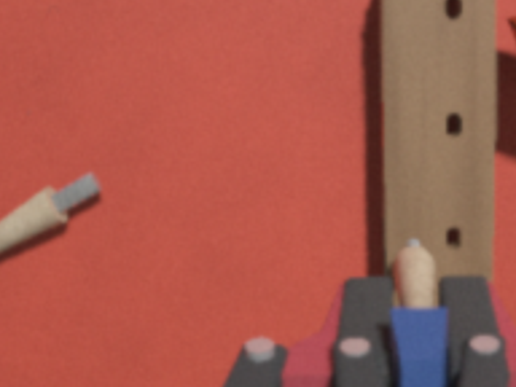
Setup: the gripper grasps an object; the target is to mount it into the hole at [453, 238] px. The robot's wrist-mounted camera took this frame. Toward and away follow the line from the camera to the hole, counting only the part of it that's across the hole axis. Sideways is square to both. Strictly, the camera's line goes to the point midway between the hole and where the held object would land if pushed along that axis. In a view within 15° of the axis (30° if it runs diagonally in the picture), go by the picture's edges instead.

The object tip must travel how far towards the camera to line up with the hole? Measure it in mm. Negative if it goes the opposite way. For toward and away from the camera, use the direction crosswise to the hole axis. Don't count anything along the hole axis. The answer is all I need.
-5.9
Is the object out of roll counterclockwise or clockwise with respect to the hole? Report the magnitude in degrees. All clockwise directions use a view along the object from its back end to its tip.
Can't tell exactly from this view: probably between 10° clockwise and 20° counterclockwise. A closer look or another angle would help.
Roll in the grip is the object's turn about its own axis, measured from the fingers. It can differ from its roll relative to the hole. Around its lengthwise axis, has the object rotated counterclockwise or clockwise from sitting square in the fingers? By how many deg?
Can't tell exactly from this view: somewhere between 14° clockwise and 17° counterclockwise. I'd look again from closer, or from another side.
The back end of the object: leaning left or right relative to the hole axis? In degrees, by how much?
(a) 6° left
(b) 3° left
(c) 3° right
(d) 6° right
a
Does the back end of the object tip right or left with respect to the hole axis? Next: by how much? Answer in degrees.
6° left
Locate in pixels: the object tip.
x=412, y=249
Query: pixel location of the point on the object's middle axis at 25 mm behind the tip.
x=415, y=287
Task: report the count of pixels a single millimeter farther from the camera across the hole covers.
3.7
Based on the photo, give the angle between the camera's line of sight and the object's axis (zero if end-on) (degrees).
18
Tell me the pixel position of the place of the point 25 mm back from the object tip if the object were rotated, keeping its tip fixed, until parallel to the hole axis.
x=429, y=286
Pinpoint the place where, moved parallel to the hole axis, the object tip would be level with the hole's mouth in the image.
x=407, y=238
